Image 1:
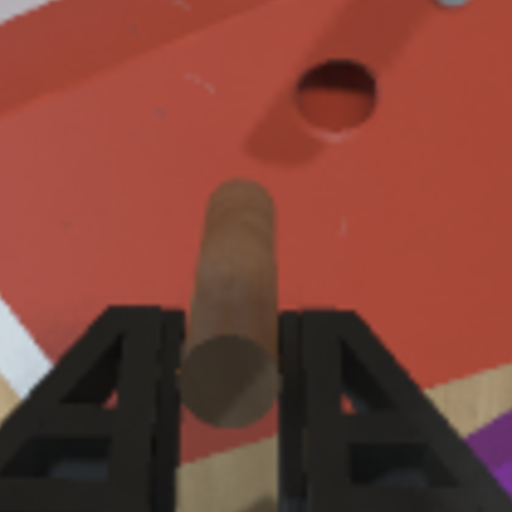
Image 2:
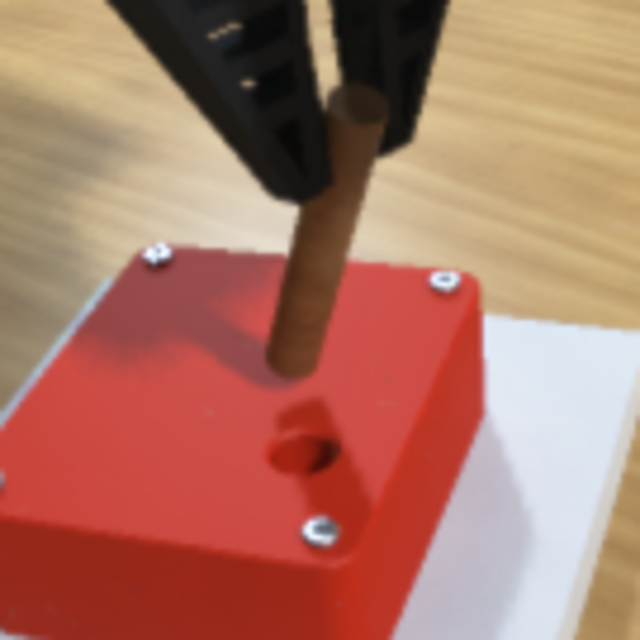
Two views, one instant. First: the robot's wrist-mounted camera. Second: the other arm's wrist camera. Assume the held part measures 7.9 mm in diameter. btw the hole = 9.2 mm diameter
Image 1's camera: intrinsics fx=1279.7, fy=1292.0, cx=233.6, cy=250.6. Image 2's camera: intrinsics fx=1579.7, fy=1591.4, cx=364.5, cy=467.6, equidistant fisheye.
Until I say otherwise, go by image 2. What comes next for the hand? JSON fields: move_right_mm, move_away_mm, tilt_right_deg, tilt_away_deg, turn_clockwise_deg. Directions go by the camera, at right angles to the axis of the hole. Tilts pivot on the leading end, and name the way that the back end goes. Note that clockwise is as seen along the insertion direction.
{"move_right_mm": -0.3, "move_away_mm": -16.0, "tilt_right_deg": -15, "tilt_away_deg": 17, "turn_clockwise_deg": 0}
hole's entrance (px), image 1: x=337, y=101
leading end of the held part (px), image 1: x=240, y=212
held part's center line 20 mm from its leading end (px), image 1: x=236, y=267
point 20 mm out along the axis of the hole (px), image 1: x=346, y=212
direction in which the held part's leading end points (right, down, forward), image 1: [0.02, -0.30, 0.95]
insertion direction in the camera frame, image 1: [0.01, -0.63, 0.77]
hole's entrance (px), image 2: x=302, y=451
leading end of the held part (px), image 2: x=291, y=358
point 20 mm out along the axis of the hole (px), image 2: x=285, y=330
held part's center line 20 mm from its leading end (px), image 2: x=315, y=263
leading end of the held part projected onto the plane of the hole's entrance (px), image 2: x=295, y=384
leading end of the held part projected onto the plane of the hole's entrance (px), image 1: x=241, y=188

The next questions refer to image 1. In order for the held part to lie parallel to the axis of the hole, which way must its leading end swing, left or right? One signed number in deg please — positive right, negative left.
1
